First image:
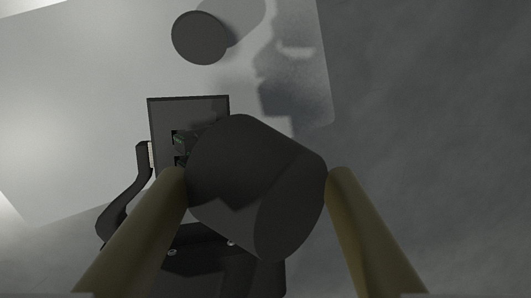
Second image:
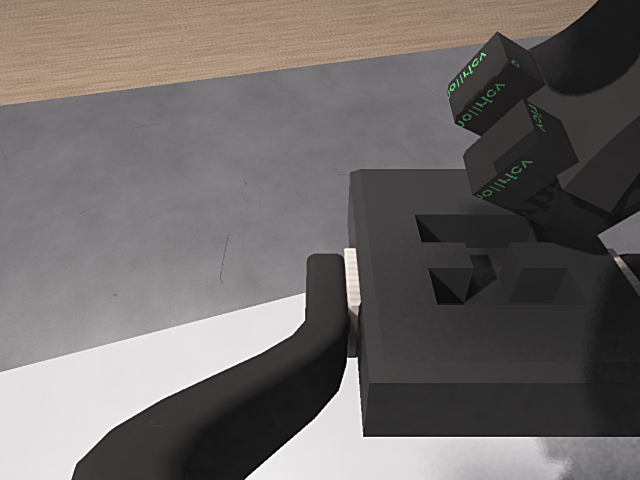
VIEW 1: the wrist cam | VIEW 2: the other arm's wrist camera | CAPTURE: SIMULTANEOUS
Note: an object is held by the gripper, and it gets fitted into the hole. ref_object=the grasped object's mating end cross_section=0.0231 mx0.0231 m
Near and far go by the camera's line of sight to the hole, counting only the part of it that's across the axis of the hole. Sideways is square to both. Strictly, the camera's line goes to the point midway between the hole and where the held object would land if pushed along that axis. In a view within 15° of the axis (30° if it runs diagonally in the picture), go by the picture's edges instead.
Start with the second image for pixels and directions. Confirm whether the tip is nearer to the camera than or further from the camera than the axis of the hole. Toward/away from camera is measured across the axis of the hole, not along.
Further
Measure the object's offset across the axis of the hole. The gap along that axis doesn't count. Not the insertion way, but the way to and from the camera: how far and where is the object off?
2.7 mm too far from the camera
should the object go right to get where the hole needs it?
yes
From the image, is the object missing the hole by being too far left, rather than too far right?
Yes
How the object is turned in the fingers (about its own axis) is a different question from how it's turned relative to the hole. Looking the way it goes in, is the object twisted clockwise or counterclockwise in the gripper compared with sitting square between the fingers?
It's twisted clockwise in the gripper.
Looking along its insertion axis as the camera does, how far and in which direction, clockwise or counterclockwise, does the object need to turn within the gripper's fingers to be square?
It needs to turn 2° counterclockwise in the fingers.
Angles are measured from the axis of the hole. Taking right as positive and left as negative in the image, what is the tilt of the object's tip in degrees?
-32°
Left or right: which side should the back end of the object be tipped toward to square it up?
Left
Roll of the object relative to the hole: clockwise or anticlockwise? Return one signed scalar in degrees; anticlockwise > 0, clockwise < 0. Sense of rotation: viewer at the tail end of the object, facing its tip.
4
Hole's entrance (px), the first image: [194, 148]
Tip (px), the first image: [194, 148]
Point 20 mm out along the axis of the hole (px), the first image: [194, 155]
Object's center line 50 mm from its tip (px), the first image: [257, 186]
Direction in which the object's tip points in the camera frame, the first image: [-0.69, -0.32, 0.64]
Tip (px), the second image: [510, 164]
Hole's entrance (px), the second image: [492, 254]
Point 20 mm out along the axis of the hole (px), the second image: [522, 154]
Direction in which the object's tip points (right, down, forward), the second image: [-0.49, 0.51, 0.71]
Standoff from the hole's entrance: 16.4 mm
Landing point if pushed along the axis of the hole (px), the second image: [487, 243]
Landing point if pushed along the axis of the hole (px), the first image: [193, 143]
